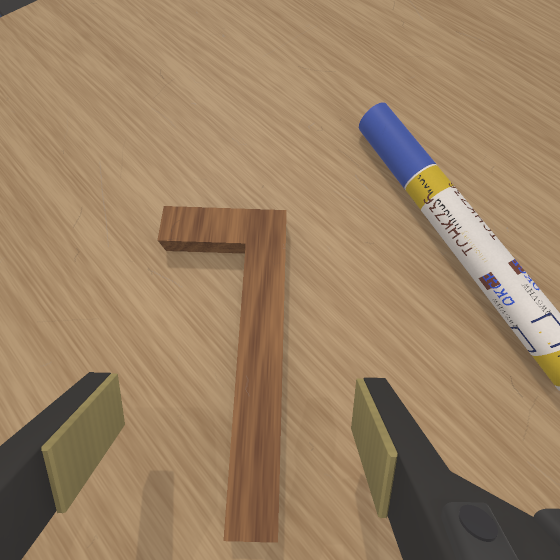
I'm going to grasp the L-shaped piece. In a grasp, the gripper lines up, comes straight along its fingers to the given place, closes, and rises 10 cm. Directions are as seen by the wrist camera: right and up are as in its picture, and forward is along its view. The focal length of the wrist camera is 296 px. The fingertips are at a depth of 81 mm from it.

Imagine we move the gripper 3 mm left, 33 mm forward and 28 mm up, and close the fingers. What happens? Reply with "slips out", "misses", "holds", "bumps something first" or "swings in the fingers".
holds
